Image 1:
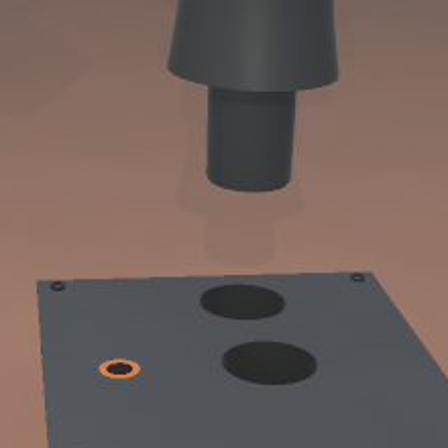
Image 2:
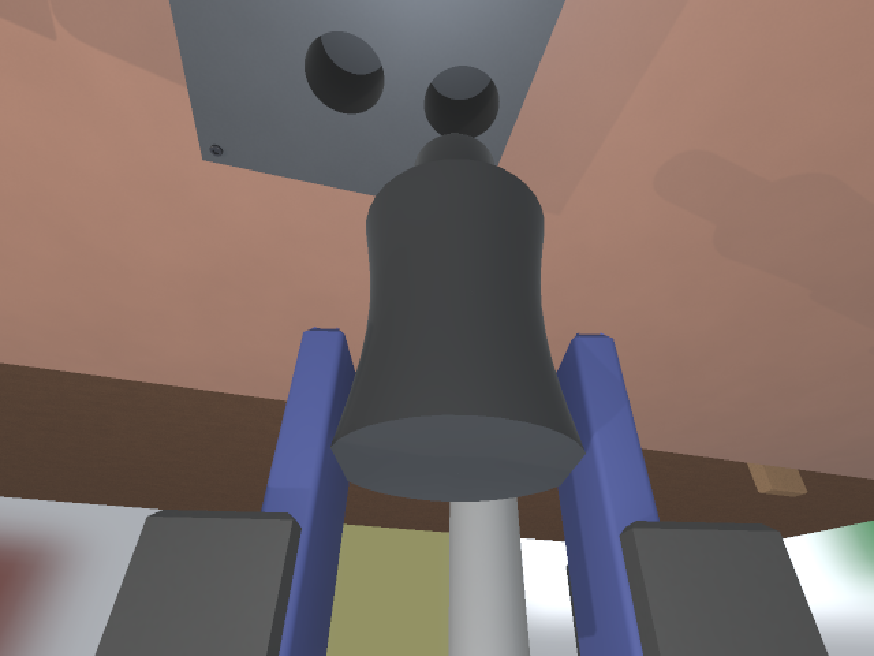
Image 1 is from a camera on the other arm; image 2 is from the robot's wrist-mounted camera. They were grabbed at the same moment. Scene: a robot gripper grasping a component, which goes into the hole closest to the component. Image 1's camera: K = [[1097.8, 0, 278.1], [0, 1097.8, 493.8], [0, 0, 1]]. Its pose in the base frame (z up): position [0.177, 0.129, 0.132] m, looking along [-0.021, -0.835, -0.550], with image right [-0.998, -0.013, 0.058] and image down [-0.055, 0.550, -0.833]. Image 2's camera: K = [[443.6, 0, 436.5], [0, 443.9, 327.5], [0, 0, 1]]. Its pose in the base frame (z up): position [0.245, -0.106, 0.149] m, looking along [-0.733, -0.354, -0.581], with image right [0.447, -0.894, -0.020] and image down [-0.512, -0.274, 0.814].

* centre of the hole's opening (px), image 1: (242, 301)
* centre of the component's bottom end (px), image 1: (248, 179)
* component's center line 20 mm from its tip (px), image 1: (252, 95)
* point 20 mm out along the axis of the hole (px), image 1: (245, 228)
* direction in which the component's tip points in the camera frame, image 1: [-0.06, 0.83, 0.55]
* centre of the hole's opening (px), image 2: (461, 105)
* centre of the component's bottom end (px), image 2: (454, 169)
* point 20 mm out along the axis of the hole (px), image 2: (462, 142)
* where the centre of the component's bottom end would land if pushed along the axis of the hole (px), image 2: (453, 102)
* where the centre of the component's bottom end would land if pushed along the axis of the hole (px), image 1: (243, 305)
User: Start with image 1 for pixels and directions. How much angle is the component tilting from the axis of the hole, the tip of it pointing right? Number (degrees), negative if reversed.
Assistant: 0.0
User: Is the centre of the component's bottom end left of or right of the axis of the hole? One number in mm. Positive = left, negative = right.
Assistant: 0
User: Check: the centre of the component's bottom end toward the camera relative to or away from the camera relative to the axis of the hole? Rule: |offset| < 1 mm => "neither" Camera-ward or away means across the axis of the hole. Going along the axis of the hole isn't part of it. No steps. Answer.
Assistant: toward
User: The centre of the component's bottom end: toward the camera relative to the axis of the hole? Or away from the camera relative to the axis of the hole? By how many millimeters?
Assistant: 3 mm toward
